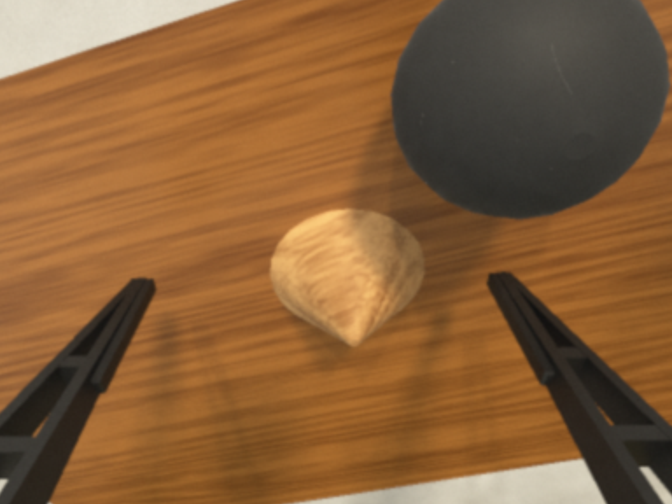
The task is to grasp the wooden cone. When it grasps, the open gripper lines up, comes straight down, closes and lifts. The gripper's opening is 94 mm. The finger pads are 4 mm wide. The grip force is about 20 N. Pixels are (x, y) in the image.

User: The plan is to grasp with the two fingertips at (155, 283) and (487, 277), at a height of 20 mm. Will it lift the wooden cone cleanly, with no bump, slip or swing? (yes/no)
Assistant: no
